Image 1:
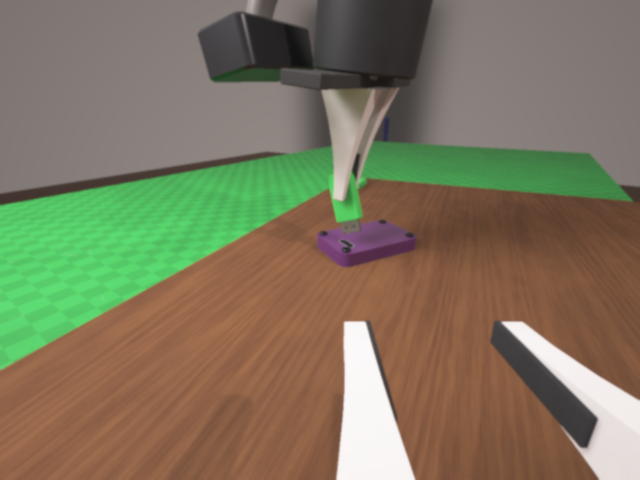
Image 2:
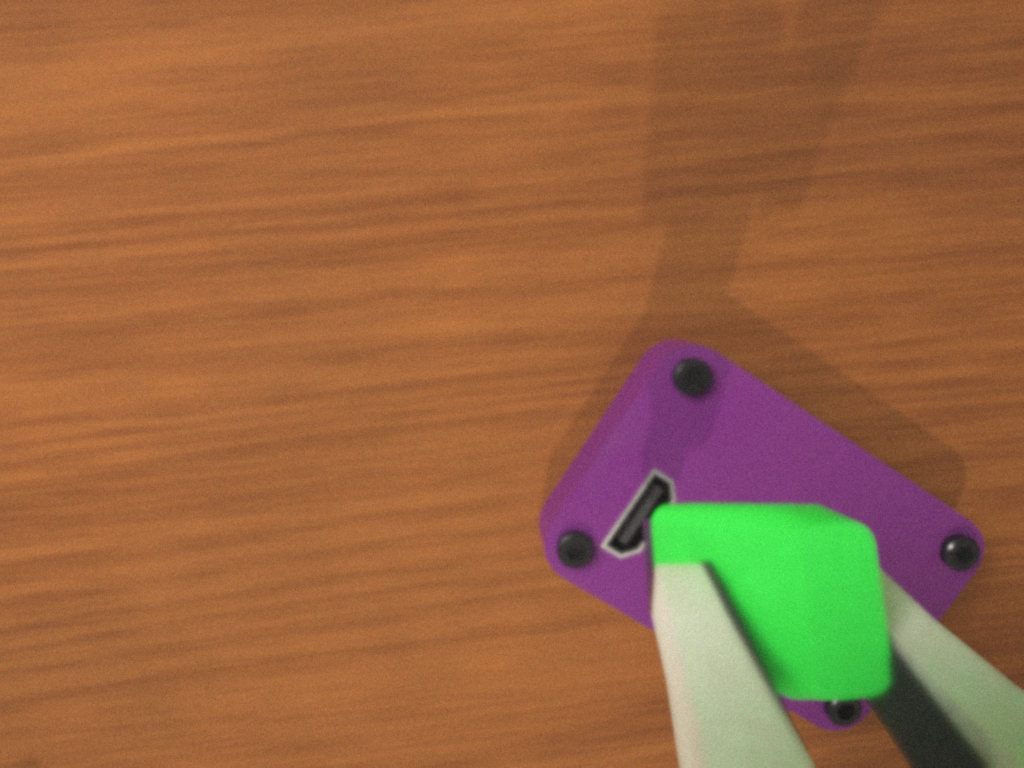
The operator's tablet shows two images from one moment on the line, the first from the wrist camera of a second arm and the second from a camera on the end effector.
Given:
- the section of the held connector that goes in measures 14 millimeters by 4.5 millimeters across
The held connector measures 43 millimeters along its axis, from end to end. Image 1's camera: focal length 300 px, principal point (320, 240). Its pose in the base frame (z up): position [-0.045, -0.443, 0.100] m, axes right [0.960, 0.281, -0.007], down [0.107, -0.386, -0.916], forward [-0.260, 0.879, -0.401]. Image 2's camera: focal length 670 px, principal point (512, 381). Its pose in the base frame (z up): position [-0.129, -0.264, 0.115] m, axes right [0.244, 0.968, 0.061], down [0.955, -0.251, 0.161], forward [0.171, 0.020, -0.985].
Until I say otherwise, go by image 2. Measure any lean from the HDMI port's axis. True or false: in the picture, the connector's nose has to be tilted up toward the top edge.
True
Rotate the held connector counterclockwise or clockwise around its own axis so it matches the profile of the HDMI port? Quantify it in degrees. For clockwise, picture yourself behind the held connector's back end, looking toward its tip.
33 degrees clockwise
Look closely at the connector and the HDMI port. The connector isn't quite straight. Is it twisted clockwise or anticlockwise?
anticlockwise
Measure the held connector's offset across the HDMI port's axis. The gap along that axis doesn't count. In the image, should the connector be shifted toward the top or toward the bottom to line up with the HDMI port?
Toward the top
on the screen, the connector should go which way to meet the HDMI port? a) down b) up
b
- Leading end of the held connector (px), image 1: (352, 232)
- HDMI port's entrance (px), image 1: (346, 243)
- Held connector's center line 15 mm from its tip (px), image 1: (348, 211)
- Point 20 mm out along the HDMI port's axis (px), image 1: (347, 217)
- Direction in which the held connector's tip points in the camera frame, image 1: [0.22, 0.97, 0.12]
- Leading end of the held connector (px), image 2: (659, 564)
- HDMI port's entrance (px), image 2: (642, 517)
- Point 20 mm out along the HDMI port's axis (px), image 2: (679, 569)
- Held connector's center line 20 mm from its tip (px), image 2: (723, 579)
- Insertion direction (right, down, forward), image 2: [-0.06, -0.16, 0.99]
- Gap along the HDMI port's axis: 9.6 mm
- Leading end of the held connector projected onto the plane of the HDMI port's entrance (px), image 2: (643, 539)
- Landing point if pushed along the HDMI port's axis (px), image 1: (352, 244)
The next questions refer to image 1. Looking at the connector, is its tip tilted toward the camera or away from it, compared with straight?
toward
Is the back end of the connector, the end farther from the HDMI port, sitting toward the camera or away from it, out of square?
Away from it
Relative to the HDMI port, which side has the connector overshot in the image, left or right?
Right
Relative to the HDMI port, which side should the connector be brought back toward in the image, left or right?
Left
